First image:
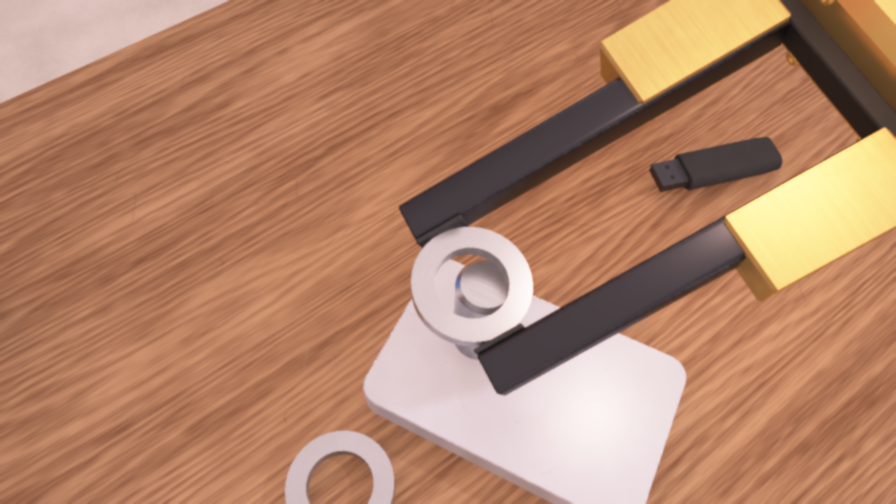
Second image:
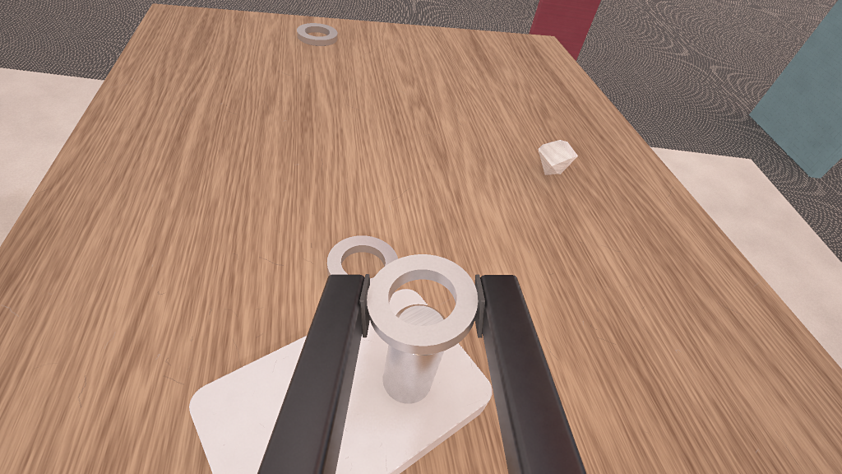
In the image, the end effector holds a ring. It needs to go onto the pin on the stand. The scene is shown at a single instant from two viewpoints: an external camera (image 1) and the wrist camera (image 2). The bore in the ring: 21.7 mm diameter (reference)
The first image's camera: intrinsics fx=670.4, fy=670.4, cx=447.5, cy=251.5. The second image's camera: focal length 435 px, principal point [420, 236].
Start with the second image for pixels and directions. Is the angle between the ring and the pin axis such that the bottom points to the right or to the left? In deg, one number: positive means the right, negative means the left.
8
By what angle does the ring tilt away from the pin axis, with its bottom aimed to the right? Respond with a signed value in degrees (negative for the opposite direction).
8
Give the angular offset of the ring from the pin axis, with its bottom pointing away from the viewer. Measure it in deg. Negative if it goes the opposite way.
2
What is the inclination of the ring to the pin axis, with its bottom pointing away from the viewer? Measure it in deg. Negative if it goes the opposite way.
2
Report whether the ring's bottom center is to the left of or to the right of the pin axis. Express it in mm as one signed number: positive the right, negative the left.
-1.5
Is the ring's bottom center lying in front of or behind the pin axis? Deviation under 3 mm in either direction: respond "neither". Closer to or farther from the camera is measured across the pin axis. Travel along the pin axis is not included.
Behind
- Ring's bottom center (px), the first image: [470, 288]
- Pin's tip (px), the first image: [486, 284]
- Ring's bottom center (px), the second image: [422, 305]
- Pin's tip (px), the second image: [421, 326]
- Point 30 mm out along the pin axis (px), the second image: [437, 266]
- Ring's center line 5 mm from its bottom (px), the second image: [422, 296]
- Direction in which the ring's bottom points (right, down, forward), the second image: [0.00, 0.69, 0.73]
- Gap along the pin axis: 2.6 mm
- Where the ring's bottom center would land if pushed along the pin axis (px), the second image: [421, 310]
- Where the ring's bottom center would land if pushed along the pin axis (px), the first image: [469, 292]
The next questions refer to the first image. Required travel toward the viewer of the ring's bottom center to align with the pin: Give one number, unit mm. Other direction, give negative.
-3.6
